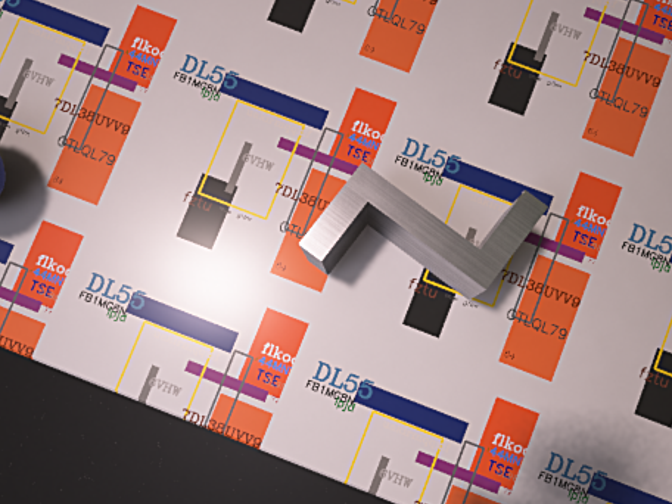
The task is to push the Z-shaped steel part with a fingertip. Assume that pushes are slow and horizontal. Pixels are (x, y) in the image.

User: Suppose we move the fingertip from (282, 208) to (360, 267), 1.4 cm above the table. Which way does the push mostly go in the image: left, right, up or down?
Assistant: right

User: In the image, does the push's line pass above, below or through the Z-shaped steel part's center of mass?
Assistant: Below it

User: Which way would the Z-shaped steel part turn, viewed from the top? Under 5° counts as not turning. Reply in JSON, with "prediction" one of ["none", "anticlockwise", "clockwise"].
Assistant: {"prediction": "anticlockwise"}
